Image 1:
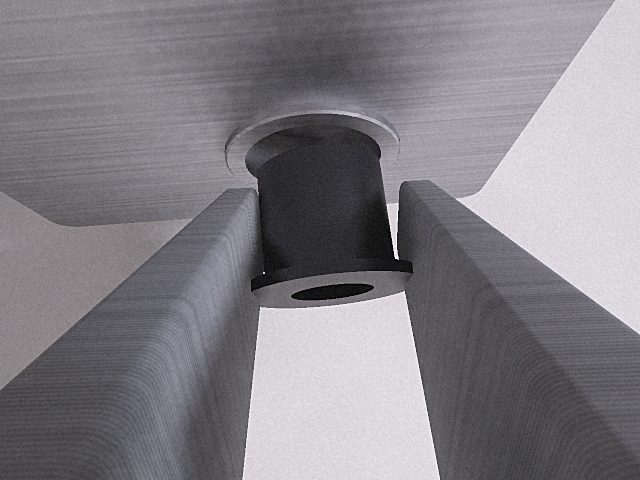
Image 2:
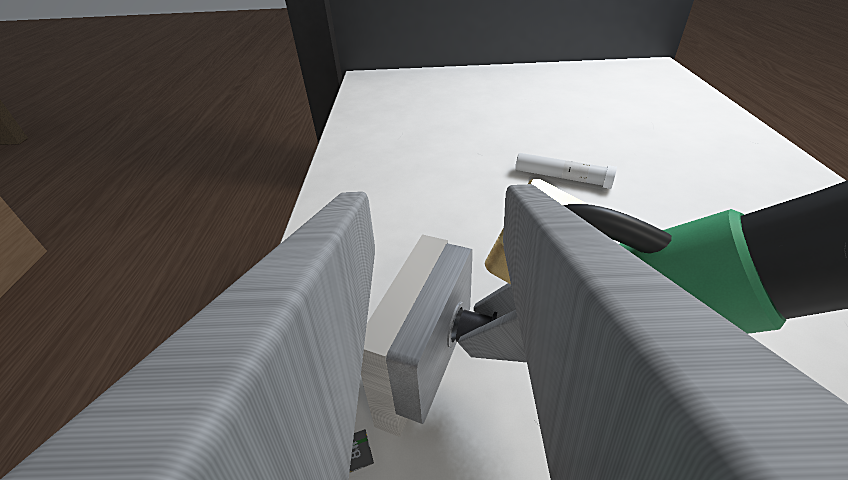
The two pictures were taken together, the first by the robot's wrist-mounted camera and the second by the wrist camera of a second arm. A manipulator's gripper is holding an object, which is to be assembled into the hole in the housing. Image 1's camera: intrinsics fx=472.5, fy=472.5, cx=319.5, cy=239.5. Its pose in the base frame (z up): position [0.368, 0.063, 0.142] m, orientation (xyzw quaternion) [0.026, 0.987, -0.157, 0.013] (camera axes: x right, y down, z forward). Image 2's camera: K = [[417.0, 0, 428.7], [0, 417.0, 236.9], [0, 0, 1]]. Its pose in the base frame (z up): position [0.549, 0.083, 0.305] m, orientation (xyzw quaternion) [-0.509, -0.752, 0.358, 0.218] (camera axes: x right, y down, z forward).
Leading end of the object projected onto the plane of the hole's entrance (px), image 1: (318, 163)
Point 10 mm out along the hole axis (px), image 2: (470, 328)
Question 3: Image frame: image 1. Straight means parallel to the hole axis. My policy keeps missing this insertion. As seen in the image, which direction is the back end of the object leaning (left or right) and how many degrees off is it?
Right, 2 degrees
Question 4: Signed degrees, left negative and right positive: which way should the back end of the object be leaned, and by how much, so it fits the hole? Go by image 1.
-2°
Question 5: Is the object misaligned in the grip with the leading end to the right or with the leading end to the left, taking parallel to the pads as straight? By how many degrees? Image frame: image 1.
Left, 4 degrees
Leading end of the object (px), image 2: (460, 325)
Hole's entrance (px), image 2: (457, 324)
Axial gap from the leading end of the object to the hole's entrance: 2.2 mm
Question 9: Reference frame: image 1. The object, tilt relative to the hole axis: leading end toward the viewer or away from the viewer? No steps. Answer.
Toward
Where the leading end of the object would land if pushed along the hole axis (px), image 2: (457, 324)
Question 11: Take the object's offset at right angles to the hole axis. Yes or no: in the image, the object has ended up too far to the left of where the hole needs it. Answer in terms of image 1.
No
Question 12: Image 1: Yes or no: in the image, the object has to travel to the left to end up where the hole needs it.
Yes
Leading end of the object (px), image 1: (318, 173)
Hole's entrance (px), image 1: (313, 161)
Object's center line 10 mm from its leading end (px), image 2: (473, 329)
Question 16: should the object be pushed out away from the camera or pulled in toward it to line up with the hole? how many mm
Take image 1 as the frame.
pulled in toward the camera, 0.9 mm
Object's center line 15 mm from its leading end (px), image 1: (327, 247)
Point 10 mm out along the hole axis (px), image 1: (316, 209)
